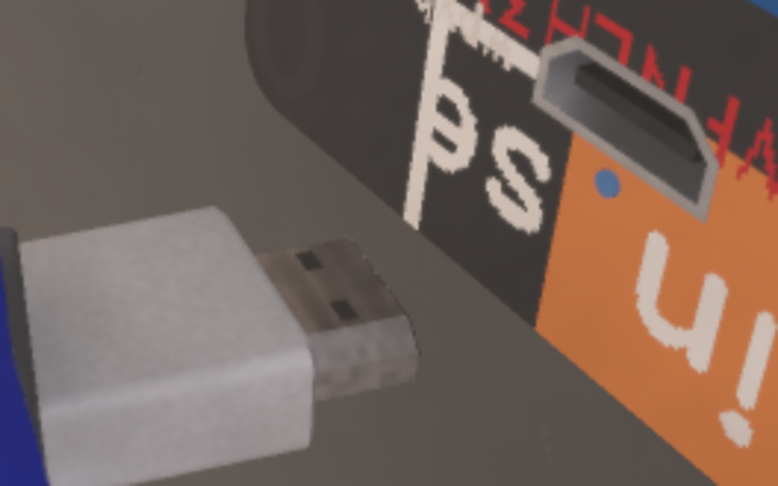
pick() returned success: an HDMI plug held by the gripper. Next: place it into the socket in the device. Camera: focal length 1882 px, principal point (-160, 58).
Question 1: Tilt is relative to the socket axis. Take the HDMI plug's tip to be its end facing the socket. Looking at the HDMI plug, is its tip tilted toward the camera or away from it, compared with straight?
toward

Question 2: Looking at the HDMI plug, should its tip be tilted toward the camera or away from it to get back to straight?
away

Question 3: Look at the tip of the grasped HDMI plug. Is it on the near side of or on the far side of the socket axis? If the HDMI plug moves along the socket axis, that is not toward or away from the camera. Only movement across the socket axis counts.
far side

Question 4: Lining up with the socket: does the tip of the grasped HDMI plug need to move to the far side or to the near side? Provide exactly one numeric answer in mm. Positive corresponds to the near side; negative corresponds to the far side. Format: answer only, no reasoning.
20.5

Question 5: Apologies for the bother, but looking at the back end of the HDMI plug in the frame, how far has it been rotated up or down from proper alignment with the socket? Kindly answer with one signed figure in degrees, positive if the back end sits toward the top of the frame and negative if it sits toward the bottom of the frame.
+5°
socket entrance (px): (623, 116)
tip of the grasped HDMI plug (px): (378, 297)
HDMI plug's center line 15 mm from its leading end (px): (188, 336)
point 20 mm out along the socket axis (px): (376, 188)
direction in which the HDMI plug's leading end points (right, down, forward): [0.98, -0.17, 0.13]
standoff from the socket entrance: 9.9 mm
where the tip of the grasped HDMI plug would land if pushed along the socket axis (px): (485, 264)
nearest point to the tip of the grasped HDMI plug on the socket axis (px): (504, 151)
